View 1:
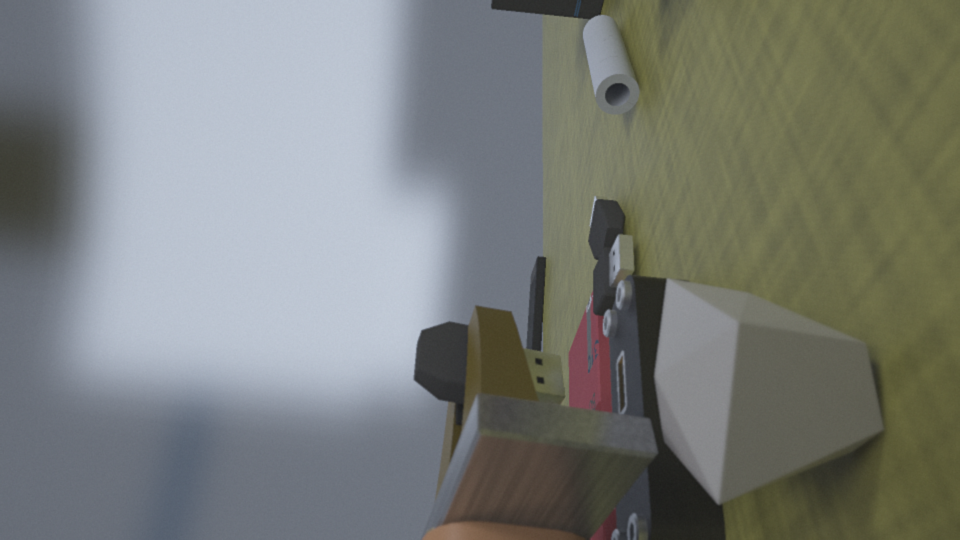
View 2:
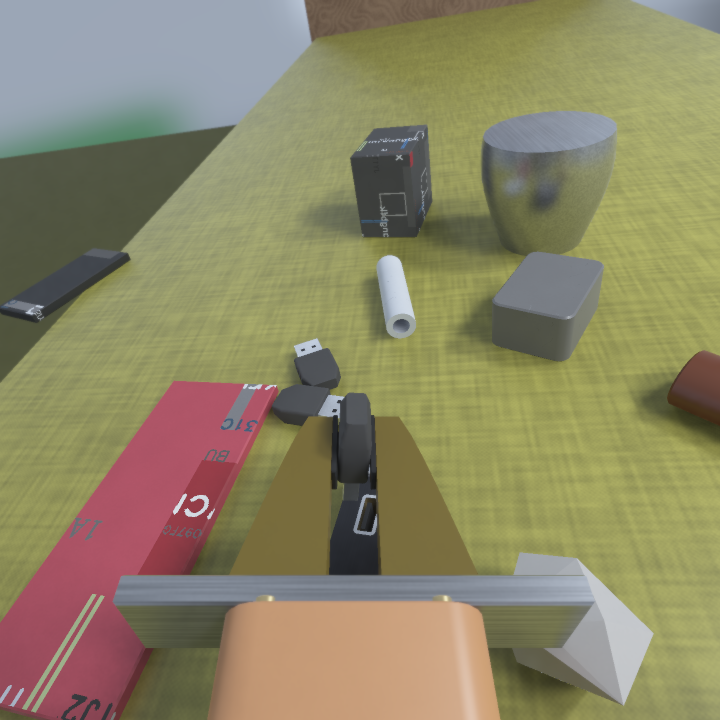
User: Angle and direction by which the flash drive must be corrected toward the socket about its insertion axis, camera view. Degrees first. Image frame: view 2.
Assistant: 14° clockwise

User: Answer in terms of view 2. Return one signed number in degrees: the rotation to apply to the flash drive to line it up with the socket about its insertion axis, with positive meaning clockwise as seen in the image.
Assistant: 14

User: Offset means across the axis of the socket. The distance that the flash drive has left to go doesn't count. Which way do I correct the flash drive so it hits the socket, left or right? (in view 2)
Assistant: right

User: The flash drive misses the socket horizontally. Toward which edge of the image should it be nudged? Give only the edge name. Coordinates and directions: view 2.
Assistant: right

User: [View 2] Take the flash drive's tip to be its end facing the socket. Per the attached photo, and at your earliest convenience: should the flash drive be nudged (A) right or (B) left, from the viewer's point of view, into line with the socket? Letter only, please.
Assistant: A

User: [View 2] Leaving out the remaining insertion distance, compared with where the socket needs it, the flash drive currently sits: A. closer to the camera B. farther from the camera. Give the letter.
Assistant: B

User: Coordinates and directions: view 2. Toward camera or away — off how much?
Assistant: 2.7 mm away from the camera.

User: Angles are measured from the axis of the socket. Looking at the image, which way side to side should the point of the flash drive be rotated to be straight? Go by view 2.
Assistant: Right

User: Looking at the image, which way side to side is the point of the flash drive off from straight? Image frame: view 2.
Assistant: Left

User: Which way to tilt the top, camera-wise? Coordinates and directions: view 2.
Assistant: Away from the camera.
